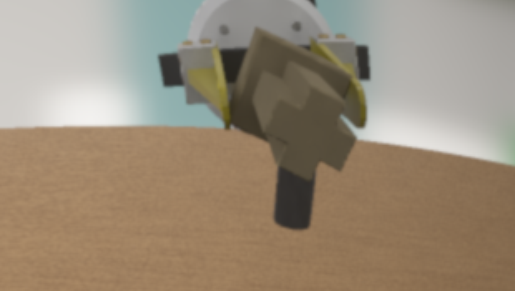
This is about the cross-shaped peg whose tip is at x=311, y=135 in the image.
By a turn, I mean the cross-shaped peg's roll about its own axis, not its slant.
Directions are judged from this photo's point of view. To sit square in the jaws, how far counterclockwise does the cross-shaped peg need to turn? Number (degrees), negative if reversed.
+27
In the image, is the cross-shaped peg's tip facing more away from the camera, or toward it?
toward
